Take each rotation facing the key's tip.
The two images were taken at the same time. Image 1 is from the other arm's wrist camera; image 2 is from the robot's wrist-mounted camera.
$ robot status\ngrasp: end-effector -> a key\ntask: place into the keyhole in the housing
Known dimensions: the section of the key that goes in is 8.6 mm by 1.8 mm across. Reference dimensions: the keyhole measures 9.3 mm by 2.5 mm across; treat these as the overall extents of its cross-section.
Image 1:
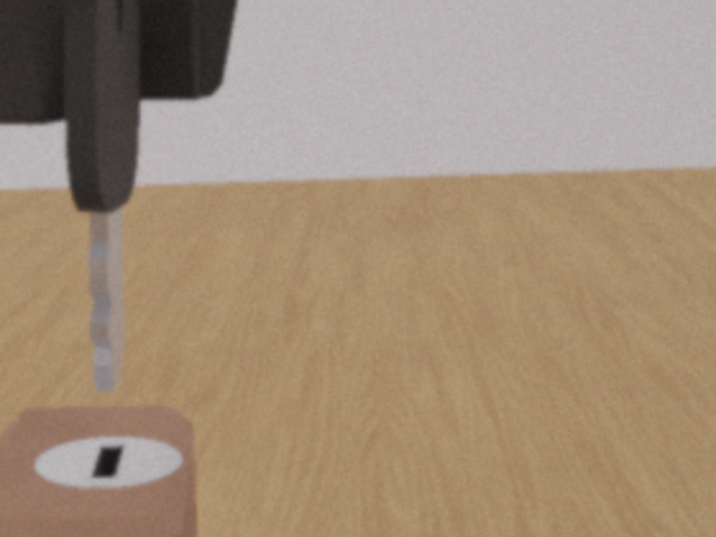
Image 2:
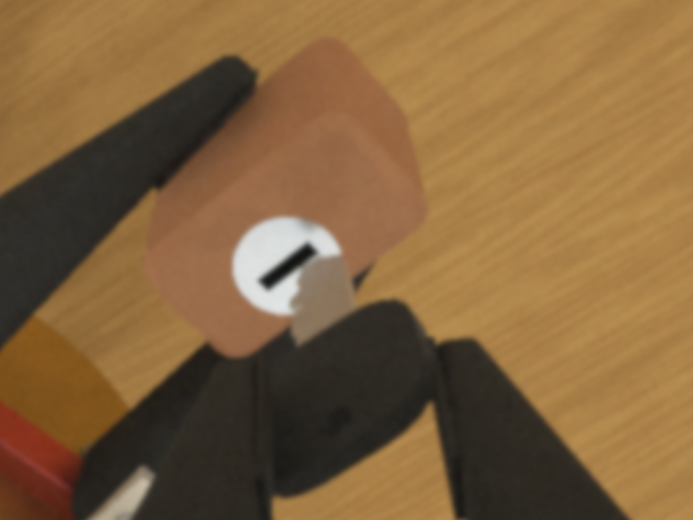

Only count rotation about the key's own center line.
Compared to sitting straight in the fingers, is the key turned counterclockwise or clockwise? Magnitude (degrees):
29° clockwise

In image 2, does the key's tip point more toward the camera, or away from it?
Away
